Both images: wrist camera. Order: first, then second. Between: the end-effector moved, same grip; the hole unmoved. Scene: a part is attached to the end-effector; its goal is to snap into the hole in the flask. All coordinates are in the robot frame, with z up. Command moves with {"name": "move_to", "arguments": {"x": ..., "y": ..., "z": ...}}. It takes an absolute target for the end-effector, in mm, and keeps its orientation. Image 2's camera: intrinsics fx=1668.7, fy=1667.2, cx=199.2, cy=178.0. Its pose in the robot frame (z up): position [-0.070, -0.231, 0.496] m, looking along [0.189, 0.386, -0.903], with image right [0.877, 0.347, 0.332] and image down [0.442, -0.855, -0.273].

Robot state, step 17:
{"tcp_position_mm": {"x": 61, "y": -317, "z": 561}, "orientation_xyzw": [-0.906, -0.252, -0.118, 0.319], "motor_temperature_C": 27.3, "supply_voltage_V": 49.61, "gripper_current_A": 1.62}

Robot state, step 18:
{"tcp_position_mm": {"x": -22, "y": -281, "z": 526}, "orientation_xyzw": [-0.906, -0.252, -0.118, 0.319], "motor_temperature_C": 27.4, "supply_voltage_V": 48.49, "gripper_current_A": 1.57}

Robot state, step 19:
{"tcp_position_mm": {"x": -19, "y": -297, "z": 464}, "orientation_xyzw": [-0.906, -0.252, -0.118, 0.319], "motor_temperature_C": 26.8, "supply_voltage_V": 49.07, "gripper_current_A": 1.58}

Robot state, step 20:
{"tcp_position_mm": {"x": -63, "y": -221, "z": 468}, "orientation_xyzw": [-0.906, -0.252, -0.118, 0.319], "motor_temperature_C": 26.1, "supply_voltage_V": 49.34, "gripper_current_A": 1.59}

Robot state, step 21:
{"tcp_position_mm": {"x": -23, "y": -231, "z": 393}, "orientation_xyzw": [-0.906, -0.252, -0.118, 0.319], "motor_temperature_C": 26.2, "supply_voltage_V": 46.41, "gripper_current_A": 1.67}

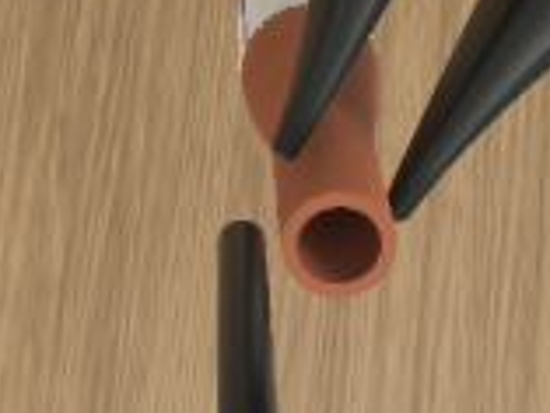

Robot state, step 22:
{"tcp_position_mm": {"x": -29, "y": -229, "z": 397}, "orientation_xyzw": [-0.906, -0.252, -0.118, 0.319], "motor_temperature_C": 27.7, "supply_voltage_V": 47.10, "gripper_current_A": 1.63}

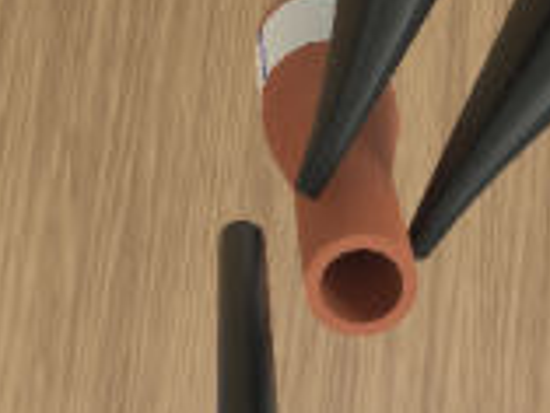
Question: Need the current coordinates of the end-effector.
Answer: {"x": -29, "y": -229, "z": 397}
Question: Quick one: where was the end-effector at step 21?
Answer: {"x": -23, "y": -231, "z": 393}
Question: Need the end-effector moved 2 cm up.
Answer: {"name": "move_to", "arguments": {"x": -29, "y": -229, "z": 417}}
